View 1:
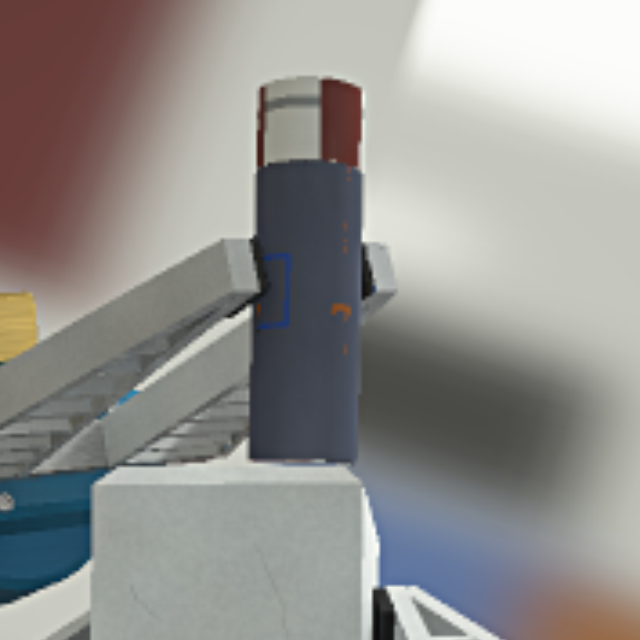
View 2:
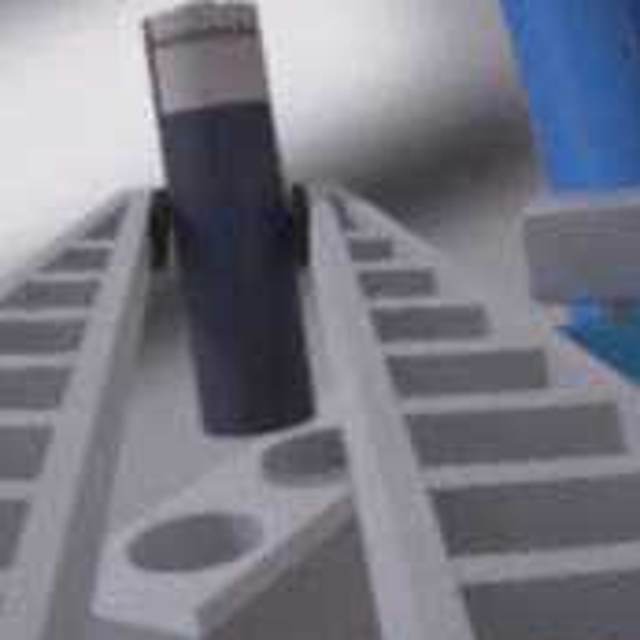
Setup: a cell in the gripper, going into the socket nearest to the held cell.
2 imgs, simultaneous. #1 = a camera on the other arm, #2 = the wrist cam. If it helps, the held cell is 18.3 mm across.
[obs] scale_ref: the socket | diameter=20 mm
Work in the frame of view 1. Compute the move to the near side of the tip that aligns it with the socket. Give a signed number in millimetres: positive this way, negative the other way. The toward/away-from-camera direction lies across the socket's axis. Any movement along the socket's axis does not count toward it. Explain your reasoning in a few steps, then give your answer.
View 1: tip at (302, 463), socket at (269, 504)
View 2: tip at (260, 424), socket at (323, 448)
Let g be the gap along the axis, d the offset away from view 1's camera, and s the offset to the right in view 1
s ≈ 5.3 mm
In view 1 it looks 6.9 mm out along the axis: 1.0 g - 0.1 d = 6.9
In view 2 it looks -9.1 mm across the axis (right is positive): -0.51 d - 0.86 s = -9.1
Solving: g = 7.8 mm, d = 8.9 mm
Answer: +8.9
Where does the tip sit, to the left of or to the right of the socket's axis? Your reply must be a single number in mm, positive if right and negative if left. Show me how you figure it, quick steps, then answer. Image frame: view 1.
Tip at (302, 463), socket at (269, 504)
Gap along the axis ≈ 7.8 mm
Pushed straight in, it lands at (301, 509)
Its miss has a component of 32.4 px right
Scale that way ≈ 6.14 px/mm
Offset = 32.4 / 6.14 = 5.3 mm
Answer: +5.3
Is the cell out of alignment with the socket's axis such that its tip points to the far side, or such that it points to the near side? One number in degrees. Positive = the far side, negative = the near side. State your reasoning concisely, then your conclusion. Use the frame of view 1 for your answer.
Tip at (302, 463)
50 mm back along its center line: (309, 173)
If it were straight, that would be at (303, 183)
The difference has a component of 12.0 px to the near side
At about 2.12 px/mm, that's 12.0 / 2.12 = 5.7 mm
Its back end leans asin(5.7 / 50) = 7° that way, so its tip points to the far side
Answer: +7
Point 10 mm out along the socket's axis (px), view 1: (270, 442)
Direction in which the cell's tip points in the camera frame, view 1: [-0.03, 0.99, 0.11]
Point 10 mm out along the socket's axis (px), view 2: (313, 390)
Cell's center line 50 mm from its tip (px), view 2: (213, 106)
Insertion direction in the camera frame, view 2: [0.19, 0.97, 0.15]
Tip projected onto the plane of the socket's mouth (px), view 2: (269, 469)
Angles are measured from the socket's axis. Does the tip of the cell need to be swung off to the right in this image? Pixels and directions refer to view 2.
Yes.
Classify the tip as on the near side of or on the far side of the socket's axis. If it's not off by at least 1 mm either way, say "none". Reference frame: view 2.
Near side
